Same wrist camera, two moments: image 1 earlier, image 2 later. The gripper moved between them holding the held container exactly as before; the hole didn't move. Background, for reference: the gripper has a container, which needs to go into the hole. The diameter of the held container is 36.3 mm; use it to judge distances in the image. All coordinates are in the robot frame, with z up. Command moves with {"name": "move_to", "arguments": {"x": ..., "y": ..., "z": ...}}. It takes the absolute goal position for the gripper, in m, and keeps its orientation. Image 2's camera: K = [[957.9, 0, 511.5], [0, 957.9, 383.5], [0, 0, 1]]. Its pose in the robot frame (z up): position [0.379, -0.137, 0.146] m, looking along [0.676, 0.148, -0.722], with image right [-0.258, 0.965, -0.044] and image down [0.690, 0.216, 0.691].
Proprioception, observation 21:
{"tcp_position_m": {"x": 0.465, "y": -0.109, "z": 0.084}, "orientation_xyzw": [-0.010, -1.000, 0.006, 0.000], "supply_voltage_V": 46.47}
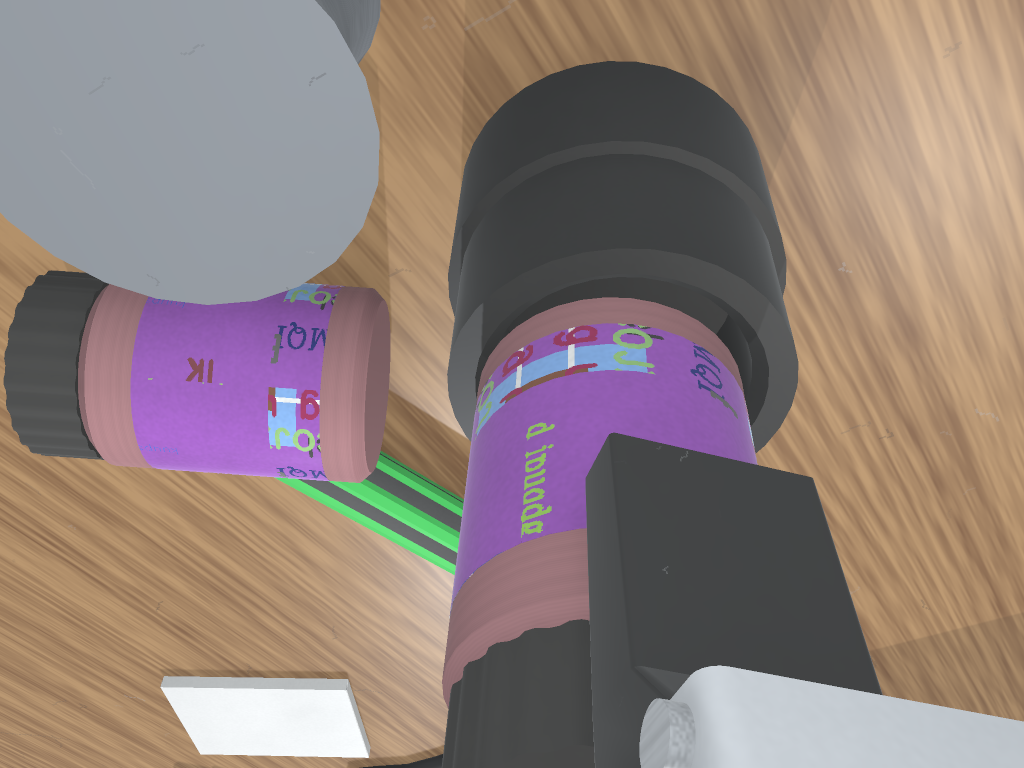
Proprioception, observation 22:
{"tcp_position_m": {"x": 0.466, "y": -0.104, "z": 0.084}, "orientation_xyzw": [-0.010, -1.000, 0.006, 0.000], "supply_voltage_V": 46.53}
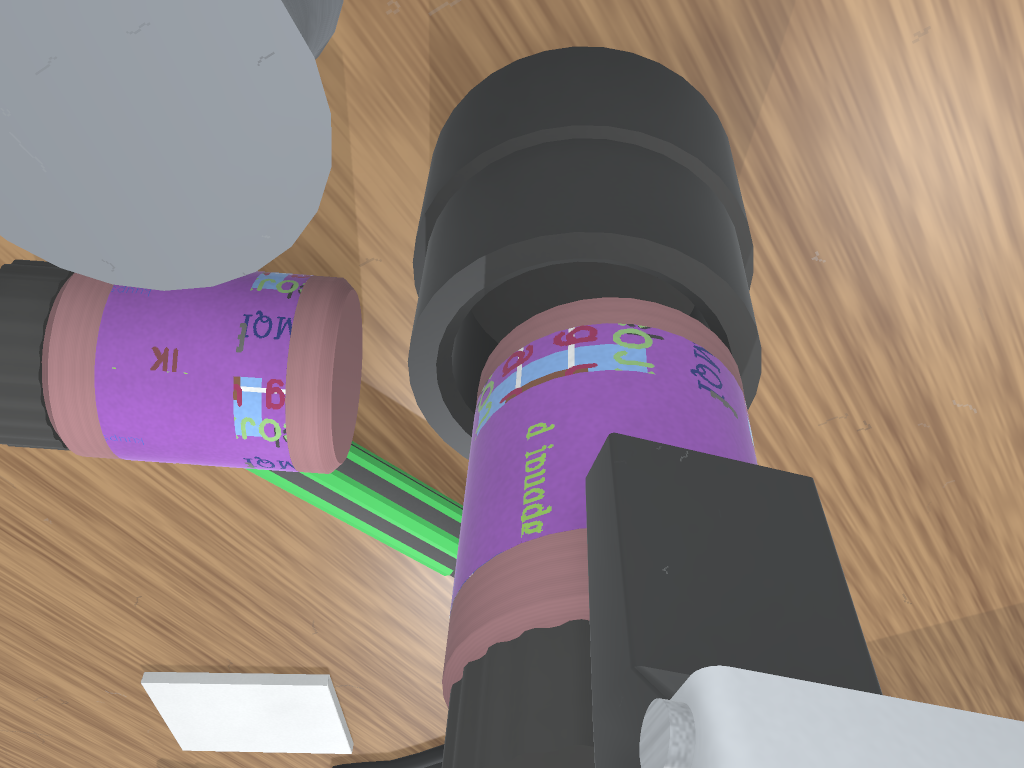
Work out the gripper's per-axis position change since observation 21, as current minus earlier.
{"x": 0.001, "y": 0.005, "z": 0.000}
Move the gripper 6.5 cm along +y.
{"name": "move_to", "arguments": {"x": 0.466, "y": -0.039, "z": 0.084}}
